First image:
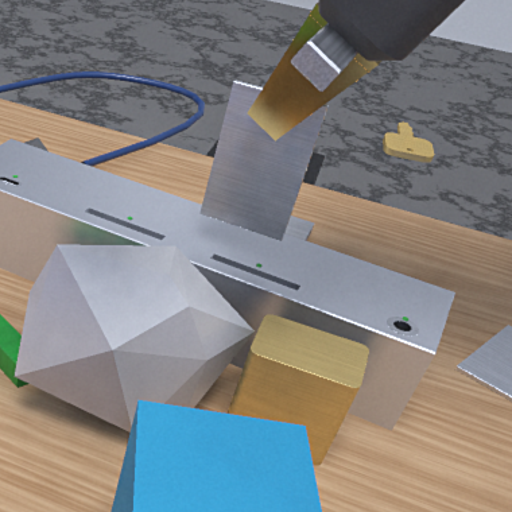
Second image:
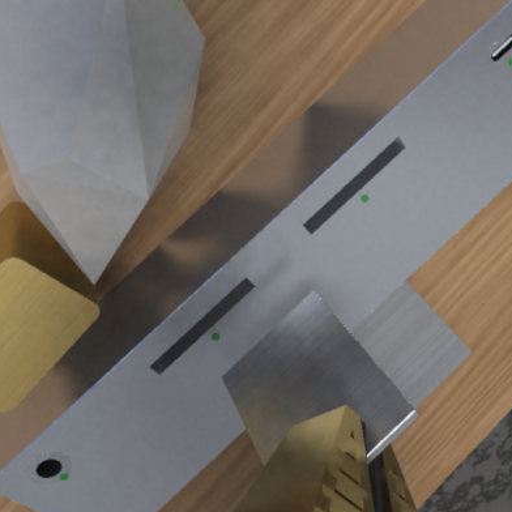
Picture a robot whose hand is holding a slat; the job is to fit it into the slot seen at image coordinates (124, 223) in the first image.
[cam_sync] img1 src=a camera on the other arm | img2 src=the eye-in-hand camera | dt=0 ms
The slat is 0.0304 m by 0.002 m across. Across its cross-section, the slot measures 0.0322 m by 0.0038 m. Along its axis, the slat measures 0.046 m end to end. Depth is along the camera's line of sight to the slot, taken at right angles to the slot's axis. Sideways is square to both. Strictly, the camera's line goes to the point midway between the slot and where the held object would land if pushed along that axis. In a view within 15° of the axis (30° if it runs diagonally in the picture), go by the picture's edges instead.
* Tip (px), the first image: x=240, y=226
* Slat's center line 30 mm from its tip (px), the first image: x=265, y=143
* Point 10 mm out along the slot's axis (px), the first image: x=129, y=199
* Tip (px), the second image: x=270, y=335
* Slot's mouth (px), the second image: x=354, y=185
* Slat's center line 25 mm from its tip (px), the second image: x=310, y=398
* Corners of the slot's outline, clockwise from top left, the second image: x=302, y=225, x=398, y=136, x=405, y=147, x=311, y=234
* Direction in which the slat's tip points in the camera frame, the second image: [-0.42, -0.42, 0.80]
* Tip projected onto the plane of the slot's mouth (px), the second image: x=257, y=314
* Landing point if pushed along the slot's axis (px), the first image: x=233, y=250
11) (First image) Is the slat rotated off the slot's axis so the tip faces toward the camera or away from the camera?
Toward
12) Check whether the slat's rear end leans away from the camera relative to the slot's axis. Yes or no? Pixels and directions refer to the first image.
Yes
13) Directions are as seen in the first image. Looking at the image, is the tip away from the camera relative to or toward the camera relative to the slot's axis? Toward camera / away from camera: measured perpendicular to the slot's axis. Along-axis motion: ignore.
Toward
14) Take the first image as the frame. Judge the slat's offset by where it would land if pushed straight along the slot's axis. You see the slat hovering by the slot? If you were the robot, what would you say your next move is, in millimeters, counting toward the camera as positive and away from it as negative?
-2.9 mm
